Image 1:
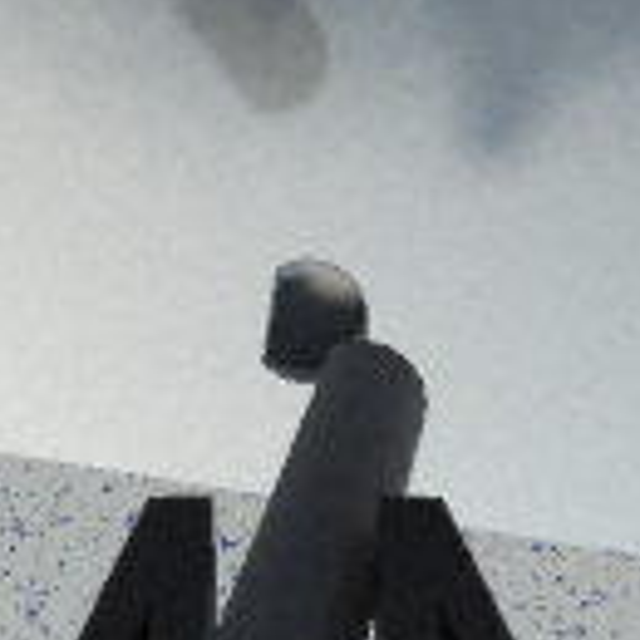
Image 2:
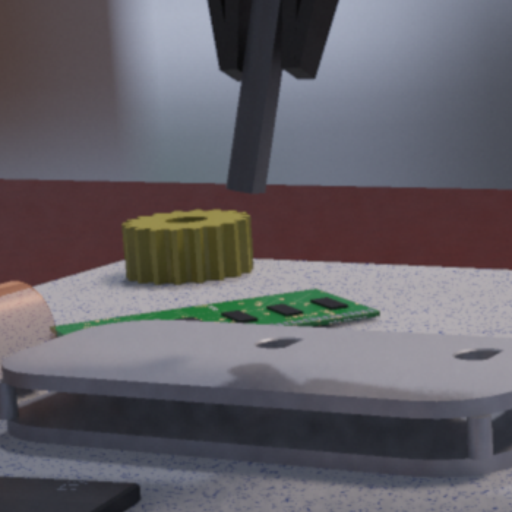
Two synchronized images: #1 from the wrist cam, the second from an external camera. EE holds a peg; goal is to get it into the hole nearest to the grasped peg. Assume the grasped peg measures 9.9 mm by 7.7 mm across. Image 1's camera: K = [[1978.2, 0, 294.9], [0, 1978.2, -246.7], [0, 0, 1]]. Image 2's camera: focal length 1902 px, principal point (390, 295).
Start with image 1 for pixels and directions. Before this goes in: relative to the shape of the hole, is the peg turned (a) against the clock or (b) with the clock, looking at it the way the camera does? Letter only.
a

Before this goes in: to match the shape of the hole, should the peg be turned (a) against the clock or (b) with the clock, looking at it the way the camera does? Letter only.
b

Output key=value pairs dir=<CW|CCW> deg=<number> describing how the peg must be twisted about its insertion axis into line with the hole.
dir=CW deg=9

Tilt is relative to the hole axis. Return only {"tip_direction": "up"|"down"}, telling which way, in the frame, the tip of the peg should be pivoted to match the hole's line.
{"tip_direction": "down"}

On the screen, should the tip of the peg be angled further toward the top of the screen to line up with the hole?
No

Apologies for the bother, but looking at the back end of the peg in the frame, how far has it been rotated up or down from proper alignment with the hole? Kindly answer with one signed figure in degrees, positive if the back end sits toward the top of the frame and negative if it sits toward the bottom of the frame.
-7°

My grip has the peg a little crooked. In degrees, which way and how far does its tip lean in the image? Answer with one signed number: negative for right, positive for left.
-10°

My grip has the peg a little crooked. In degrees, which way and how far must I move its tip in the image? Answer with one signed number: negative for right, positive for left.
10°

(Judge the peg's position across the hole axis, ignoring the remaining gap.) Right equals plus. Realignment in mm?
-4.3 mm

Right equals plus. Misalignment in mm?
4.3 mm

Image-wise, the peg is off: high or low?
High

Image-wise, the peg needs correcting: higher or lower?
Lower
